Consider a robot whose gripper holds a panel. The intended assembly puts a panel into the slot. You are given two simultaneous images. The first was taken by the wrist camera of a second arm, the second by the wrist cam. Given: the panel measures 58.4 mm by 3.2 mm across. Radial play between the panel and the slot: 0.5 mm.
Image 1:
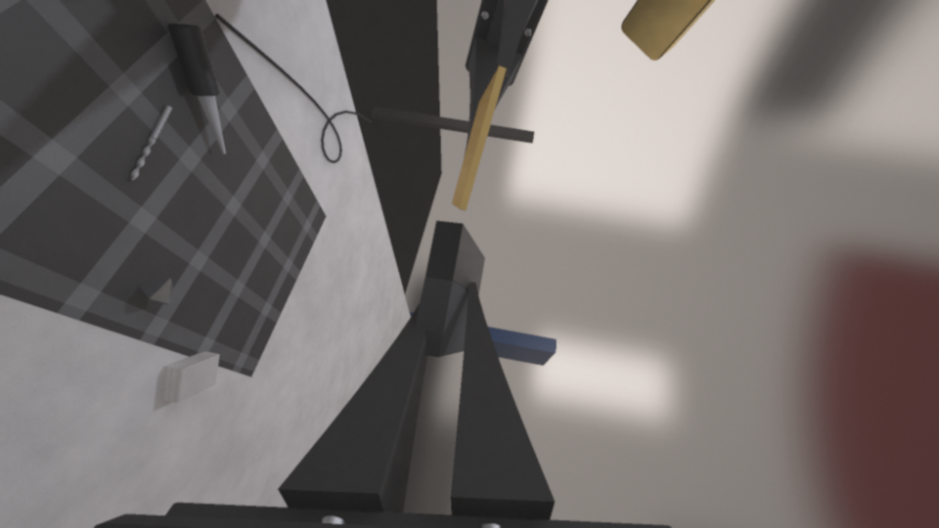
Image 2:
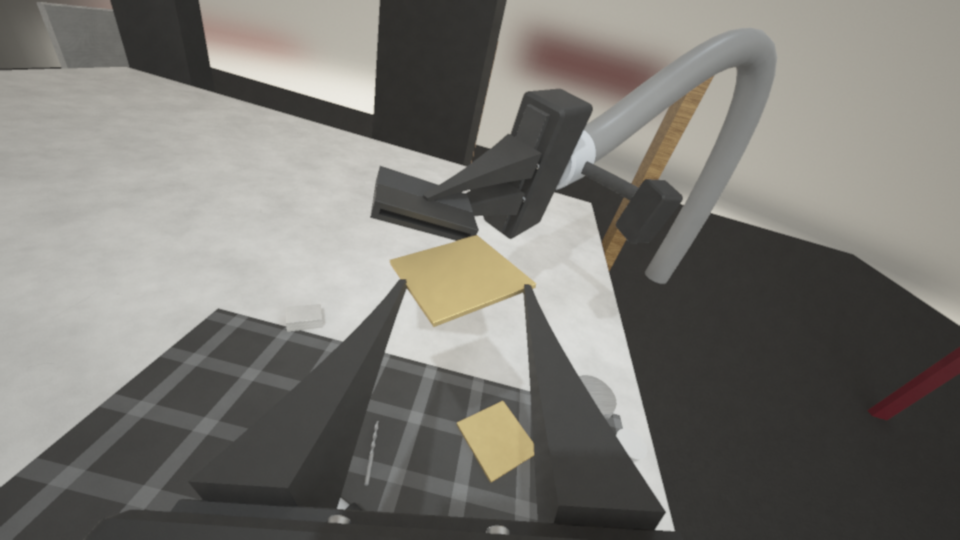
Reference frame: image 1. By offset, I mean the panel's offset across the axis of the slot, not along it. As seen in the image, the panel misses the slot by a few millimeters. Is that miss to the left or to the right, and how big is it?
To the left, 7.2 mm
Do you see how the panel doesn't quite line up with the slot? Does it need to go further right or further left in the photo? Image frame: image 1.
It needs to go further right.
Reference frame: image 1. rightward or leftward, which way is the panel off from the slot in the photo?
leftward
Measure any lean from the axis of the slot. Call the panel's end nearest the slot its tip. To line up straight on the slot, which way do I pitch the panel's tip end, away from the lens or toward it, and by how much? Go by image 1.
Toward the lens, 20°
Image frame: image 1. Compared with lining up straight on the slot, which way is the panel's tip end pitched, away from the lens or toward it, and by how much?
Away from the lens, 20°
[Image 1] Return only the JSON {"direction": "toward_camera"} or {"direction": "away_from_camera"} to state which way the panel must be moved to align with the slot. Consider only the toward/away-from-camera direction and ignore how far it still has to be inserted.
{"direction": "away_from_camera"}
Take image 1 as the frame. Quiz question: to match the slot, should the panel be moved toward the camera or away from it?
Away from it
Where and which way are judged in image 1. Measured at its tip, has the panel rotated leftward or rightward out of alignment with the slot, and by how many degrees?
Leftward, 5°
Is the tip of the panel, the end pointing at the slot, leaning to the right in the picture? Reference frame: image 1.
No
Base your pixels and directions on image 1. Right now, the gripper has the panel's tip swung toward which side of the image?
Left
